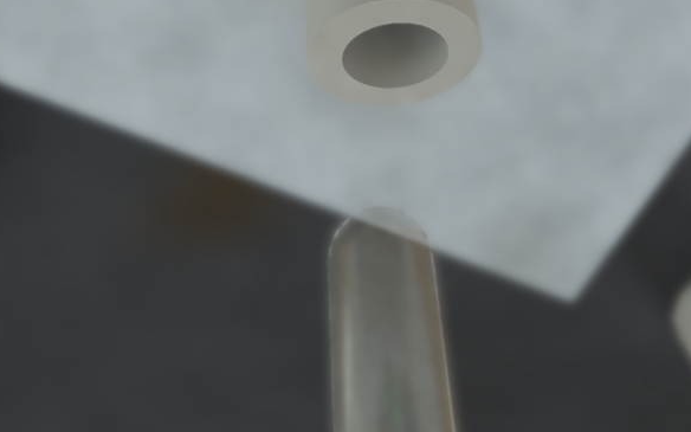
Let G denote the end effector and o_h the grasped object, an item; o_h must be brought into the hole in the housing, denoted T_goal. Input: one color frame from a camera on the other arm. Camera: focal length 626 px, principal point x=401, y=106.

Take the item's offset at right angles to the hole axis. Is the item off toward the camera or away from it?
away
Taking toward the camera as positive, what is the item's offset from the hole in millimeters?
-6.0 mm
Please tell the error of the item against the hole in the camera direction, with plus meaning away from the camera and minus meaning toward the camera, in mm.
+6.0 mm
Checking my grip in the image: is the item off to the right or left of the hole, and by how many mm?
Left, 2.9 mm
